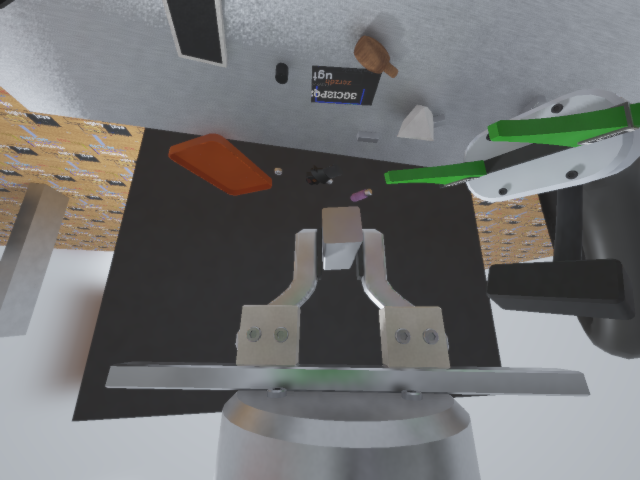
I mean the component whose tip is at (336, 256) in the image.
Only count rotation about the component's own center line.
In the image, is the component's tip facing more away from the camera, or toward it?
Away
